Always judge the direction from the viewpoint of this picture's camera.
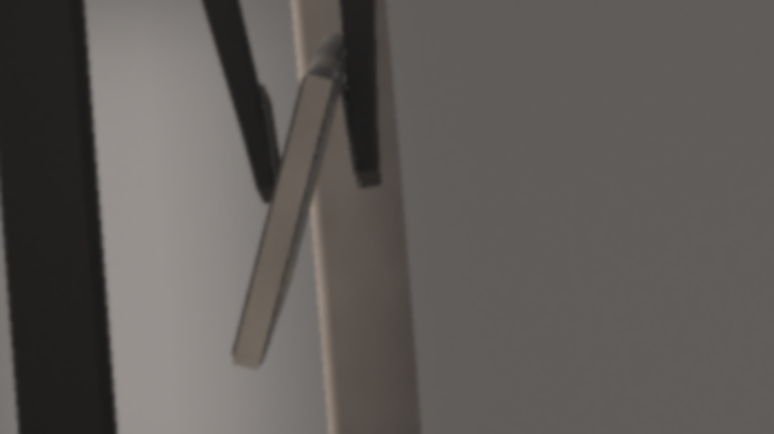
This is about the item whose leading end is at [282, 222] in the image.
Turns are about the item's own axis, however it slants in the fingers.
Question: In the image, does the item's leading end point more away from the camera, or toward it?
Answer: Toward
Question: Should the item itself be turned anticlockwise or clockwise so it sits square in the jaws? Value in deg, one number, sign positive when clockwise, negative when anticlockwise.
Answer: -24
